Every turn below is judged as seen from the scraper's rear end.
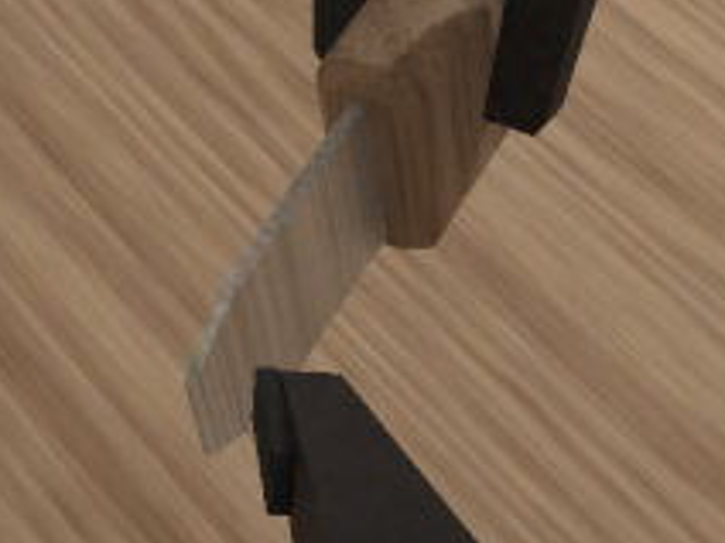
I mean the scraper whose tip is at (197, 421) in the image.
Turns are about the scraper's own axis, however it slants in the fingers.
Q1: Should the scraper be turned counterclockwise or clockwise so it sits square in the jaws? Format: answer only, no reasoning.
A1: Counterclockwise
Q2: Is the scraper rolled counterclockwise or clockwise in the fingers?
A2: Clockwise
